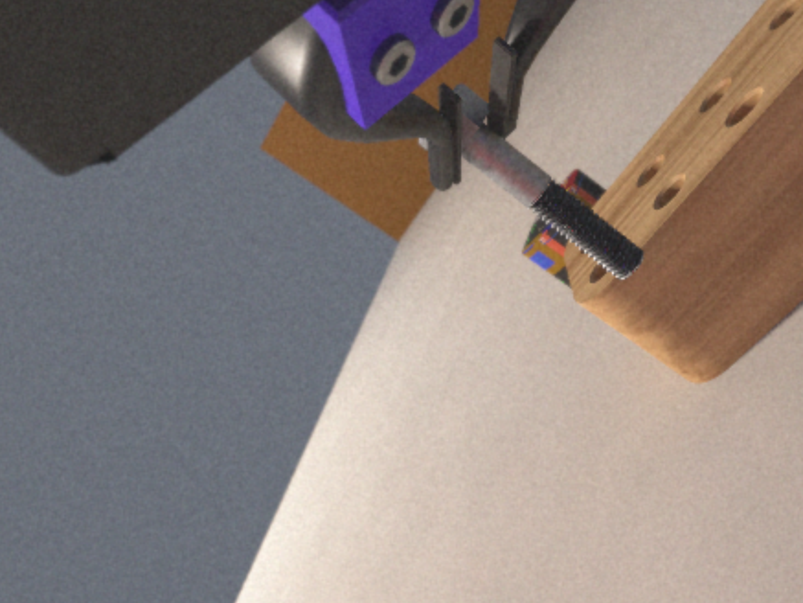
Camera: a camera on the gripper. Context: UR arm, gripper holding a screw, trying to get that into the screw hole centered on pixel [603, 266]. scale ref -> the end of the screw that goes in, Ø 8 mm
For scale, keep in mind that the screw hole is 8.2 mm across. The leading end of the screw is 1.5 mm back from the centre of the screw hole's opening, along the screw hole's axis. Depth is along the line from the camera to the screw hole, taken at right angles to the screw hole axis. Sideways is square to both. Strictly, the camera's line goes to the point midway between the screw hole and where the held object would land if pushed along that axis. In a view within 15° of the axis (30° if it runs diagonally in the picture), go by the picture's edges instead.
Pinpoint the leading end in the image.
(631, 265)
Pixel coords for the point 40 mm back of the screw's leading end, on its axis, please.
(481, 147)
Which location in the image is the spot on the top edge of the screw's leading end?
(643, 251)
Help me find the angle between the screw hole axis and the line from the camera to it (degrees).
70.4°
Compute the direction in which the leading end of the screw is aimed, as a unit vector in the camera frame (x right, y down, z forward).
[0.80, 0.57, 0.20]
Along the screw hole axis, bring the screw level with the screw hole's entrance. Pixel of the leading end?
(637, 269)
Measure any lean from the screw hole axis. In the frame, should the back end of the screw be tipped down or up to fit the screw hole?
down
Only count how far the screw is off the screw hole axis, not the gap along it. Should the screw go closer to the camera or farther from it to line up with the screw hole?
Farther
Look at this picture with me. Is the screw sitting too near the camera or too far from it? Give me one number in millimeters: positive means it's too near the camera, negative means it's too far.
+18.0 mm
